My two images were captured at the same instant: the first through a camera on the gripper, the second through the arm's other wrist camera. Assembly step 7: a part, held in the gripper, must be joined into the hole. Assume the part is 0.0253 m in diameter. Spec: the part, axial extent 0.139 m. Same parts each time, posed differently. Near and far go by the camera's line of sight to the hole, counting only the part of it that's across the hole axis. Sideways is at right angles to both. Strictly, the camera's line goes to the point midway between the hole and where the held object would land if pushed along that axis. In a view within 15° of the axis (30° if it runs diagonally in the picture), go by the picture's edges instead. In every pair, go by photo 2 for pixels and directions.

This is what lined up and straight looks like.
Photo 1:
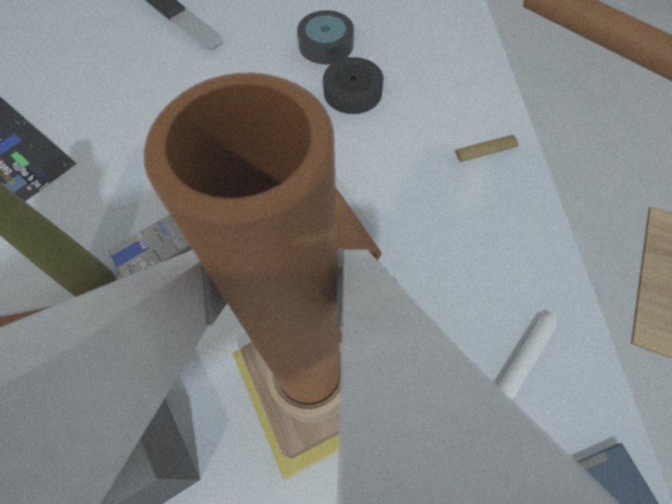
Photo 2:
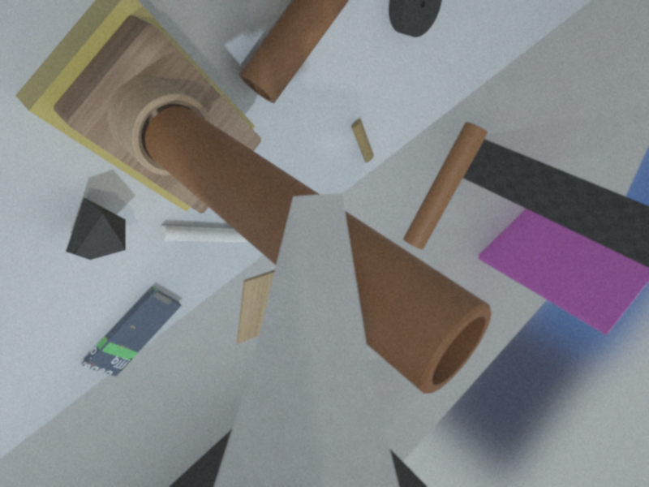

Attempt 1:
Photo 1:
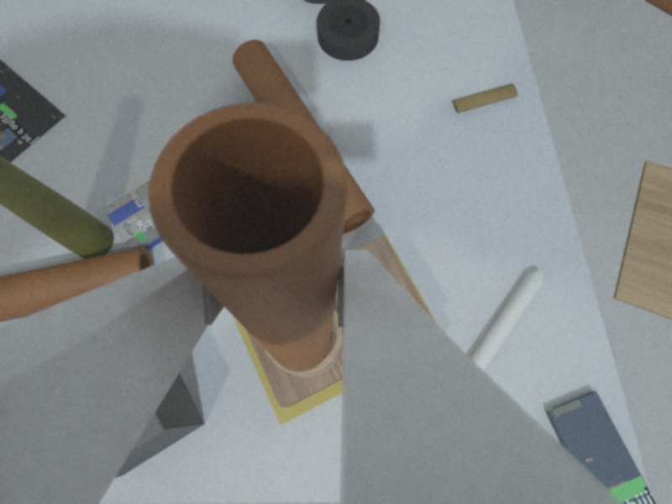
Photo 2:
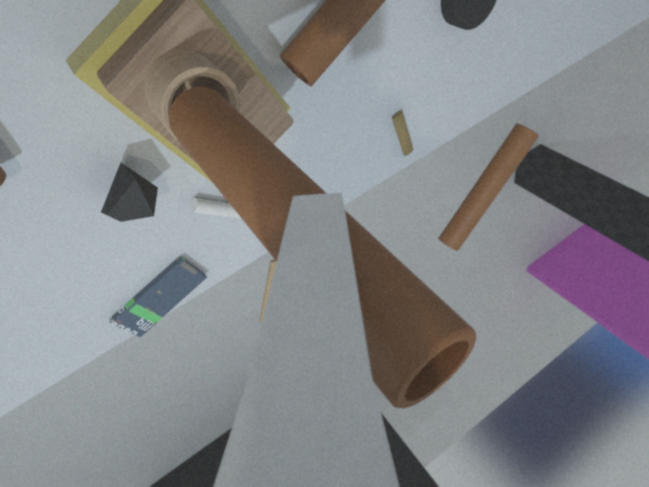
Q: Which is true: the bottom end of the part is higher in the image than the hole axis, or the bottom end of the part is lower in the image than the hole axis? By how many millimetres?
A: 0 mm
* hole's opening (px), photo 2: [203, 109]

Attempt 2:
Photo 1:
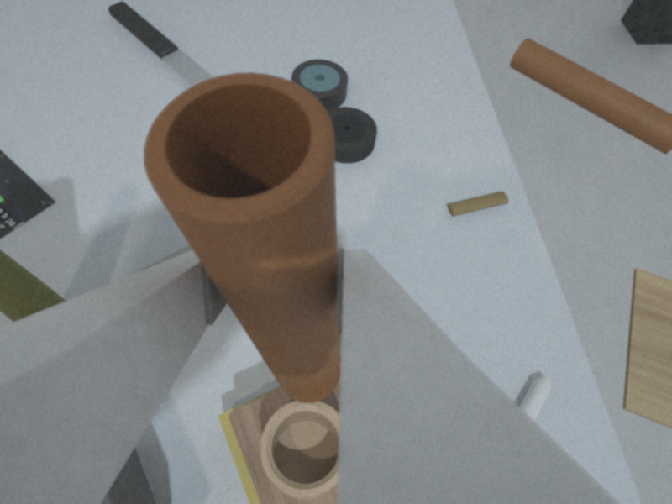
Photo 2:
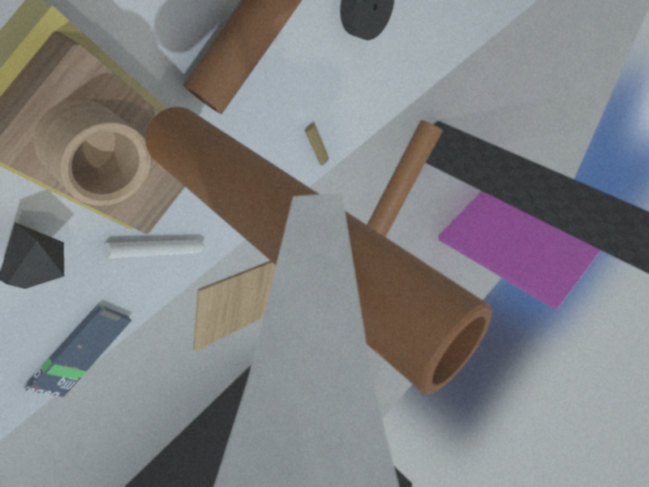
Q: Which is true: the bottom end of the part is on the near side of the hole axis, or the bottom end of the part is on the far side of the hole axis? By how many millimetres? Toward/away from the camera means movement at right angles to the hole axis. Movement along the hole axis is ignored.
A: far side, 12 mm
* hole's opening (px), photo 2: [109, 166]
